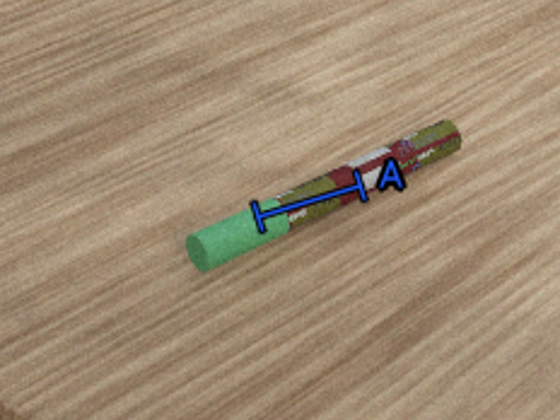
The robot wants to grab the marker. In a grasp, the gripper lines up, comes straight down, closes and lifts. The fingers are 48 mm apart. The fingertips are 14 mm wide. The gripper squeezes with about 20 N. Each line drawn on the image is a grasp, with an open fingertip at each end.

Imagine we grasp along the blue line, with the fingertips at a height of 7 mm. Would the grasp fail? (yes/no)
yes
